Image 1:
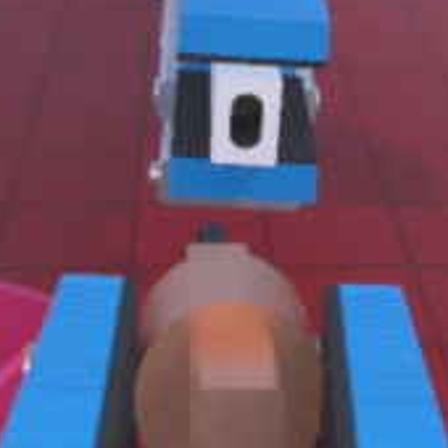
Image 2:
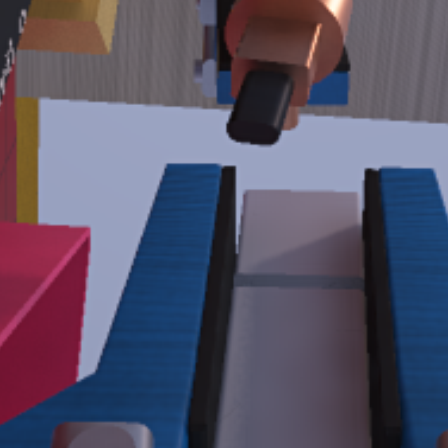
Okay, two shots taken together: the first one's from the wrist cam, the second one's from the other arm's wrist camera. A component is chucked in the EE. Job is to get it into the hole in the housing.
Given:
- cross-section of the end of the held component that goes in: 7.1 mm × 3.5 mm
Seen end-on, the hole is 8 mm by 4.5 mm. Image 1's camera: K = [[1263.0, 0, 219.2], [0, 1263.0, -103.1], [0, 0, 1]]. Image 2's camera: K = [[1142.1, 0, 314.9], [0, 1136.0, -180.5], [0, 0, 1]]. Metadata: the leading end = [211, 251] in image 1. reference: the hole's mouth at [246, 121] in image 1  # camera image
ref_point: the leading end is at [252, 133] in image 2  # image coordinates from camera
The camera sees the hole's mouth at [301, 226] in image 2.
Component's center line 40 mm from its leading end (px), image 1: [233, 419]
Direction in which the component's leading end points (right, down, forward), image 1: [-0.05, -0.08, 1.00]
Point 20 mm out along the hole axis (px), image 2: [305, 123]
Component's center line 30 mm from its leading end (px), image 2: [290, 19]
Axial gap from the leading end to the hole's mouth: 24.4 mm
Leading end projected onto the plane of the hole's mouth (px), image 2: [237, 258]
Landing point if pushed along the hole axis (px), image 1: [210, 166]

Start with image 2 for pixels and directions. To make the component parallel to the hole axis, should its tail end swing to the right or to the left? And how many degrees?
Left, 7°

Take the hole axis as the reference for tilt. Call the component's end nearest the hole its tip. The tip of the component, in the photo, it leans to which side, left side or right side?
left

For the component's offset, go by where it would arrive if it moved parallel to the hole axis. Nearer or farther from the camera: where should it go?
nearer

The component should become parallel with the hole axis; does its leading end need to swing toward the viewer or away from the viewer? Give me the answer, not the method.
Toward

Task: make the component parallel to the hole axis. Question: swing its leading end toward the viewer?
Yes

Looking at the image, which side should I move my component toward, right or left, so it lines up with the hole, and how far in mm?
Right, 6.5 mm

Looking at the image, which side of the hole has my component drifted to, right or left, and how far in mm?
Left, 6.5 mm

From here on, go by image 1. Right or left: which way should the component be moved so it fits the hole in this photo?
right

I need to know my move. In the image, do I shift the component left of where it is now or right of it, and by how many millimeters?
Right of it, 5.0 mm
